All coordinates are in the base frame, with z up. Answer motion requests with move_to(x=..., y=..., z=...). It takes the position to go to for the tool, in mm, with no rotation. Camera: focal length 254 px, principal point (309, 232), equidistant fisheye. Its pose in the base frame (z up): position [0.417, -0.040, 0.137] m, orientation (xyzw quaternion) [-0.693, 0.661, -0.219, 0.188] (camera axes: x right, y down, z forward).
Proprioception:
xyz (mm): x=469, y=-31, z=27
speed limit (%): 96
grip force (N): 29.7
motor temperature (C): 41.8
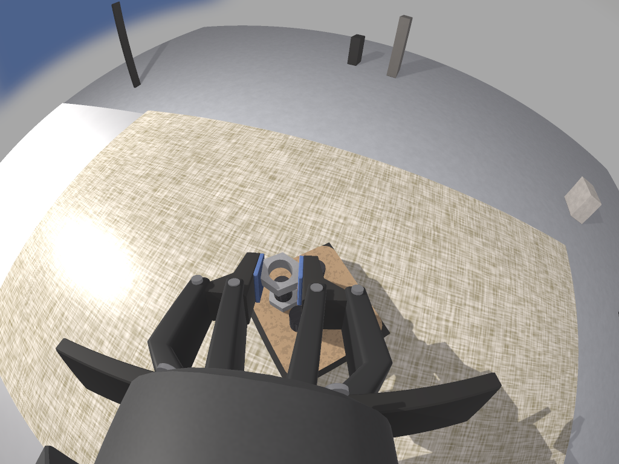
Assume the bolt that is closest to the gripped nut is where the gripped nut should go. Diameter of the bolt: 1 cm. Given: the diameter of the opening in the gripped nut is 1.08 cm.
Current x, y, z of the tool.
x=469, y=-31, z=27
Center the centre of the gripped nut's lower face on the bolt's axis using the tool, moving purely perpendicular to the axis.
move_to(x=473, y=-31, z=27)
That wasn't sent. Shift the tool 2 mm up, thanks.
move_to(x=469, y=-31, z=29)
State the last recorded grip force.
29.7 N
